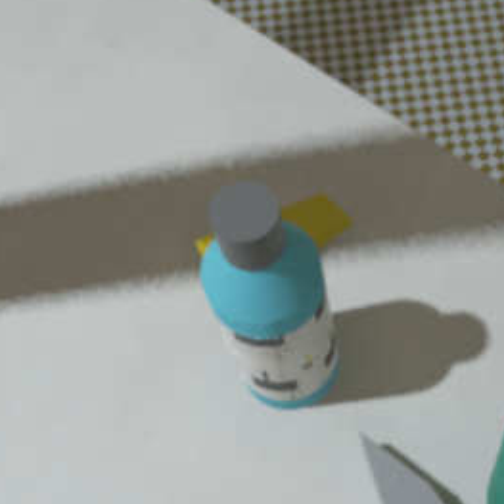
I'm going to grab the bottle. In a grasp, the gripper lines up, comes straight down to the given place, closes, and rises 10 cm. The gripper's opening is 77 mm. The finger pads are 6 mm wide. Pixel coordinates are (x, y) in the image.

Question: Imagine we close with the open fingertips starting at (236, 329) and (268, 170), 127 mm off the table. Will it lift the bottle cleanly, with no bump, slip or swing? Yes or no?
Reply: Yes
